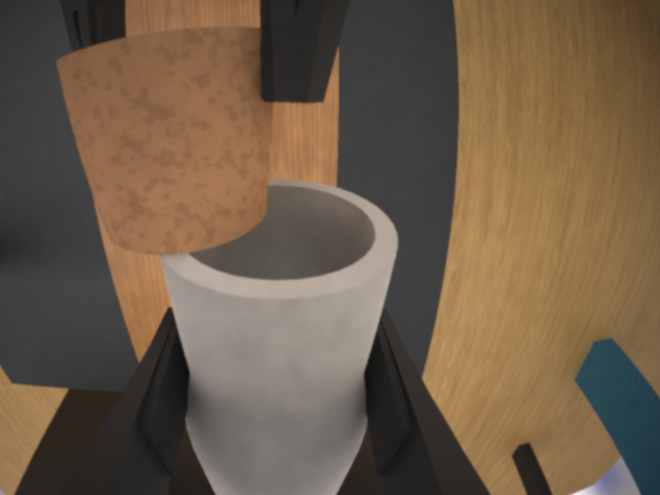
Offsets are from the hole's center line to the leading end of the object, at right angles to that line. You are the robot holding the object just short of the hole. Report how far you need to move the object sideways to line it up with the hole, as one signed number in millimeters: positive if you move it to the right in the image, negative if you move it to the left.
+13.5 mm

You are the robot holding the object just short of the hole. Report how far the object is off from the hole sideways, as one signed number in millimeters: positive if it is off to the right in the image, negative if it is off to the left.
-13.5 mm

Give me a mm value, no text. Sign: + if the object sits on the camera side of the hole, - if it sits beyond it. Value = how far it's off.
-5.5

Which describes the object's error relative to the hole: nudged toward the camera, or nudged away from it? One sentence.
It's nudged away from the camera.
